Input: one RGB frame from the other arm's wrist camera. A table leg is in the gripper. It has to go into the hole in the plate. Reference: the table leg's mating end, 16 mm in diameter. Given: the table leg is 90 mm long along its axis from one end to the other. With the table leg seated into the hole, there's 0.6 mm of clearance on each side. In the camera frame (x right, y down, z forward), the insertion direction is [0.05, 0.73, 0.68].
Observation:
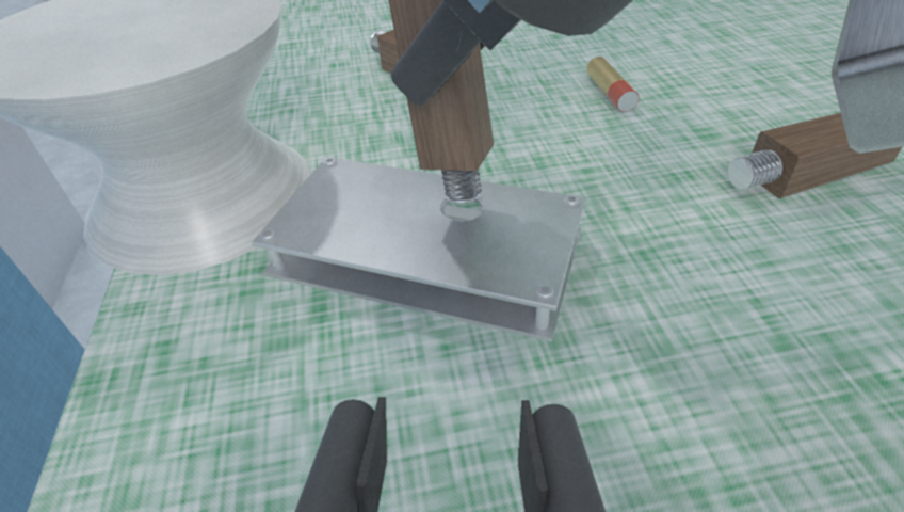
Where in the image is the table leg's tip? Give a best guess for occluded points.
(464, 194)

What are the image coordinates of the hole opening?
(463, 206)

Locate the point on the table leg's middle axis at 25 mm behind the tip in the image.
(455, 141)

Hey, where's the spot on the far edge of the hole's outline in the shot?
(462, 194)

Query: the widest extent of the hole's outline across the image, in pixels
39

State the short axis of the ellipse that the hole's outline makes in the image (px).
24

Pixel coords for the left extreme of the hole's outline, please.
(443, 207)

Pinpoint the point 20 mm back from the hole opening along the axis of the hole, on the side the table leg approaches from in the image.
(461, 169)

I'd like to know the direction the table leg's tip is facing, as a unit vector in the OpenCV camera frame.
[0.16, 0.82, 0.55]

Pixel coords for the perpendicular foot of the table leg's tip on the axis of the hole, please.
(462, 191)

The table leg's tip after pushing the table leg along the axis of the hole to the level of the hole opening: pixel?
(464, 209)

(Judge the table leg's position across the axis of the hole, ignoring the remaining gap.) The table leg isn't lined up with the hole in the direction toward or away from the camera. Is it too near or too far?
Too near

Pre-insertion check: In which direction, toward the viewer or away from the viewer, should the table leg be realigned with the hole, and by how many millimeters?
Away from the viewer, 2.2 mm

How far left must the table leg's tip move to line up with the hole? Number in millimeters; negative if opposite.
0.7

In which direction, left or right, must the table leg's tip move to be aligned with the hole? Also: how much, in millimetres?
0.7 mm left

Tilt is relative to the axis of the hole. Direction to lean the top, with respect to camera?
Toward the camera.

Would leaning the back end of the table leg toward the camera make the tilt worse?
No

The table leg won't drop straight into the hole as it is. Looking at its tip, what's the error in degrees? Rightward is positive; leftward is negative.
+6°
